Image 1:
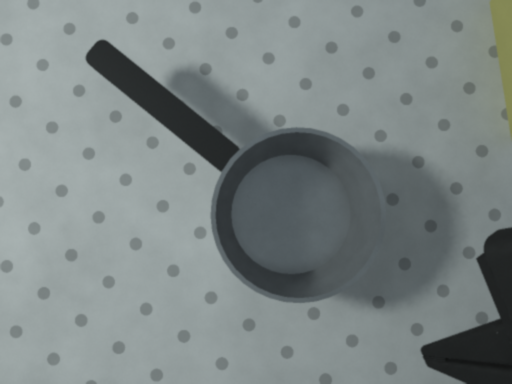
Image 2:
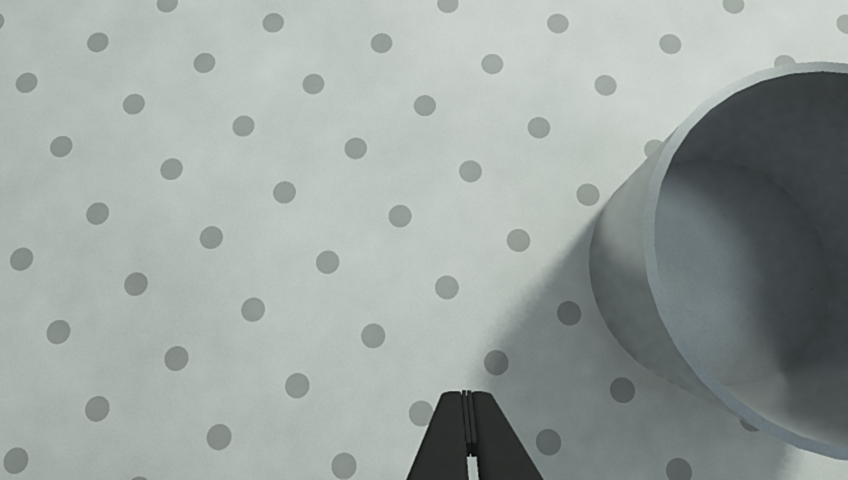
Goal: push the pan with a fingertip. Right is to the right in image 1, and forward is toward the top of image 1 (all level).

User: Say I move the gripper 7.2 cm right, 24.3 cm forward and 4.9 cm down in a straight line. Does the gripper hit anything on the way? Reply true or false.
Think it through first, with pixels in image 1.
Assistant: Path of the gripper's tip: (424, 356) to (484, 28)
Height above the table: 8.1 cm to 3.2 cm
Nothing is in the way.
Answer: false
